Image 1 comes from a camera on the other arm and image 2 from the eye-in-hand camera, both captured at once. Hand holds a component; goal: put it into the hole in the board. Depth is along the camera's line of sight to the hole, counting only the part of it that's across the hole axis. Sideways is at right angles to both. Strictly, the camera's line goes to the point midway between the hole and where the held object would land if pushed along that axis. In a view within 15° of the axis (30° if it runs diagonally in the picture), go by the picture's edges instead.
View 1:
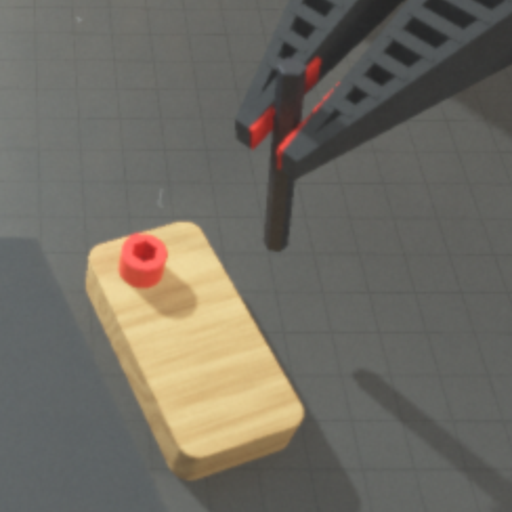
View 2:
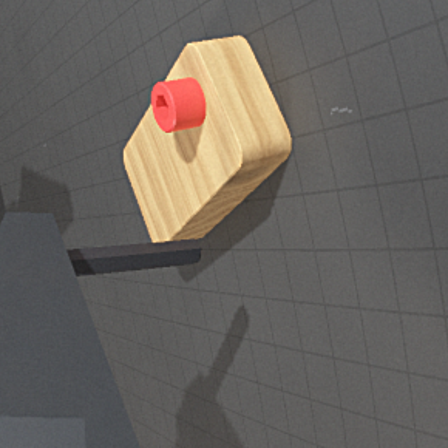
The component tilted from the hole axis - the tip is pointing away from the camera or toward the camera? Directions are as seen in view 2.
Away

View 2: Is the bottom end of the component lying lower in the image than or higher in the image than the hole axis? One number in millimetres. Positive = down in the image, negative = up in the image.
+32.9

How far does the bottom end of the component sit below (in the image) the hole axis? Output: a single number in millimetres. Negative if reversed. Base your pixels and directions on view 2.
+32.9

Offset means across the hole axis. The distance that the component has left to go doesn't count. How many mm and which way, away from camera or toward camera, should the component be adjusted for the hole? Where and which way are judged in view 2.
1.3 mm away from the camera.

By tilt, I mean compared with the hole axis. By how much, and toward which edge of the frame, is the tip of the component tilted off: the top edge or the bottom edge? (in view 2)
9° toward the bottom edge

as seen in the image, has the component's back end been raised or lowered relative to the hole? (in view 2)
it's been raised.
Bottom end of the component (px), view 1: (275, 244)
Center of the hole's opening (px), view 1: (144, 251)
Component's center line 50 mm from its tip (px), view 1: (290, 89)
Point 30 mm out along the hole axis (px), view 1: (161, 173)
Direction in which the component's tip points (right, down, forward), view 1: [0.14, 0.65, 0.75]
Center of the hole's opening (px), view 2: (162, 108)
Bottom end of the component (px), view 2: (195, 251)
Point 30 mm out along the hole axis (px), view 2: (35, 132)
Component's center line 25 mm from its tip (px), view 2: (93, 261)
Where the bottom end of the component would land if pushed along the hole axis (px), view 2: (197, 250)
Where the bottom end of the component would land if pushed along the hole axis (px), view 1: (275, 245)

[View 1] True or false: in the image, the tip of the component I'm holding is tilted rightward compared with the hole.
True

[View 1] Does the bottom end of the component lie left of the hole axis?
No

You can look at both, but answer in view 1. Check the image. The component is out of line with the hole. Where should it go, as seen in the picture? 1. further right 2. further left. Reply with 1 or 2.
2
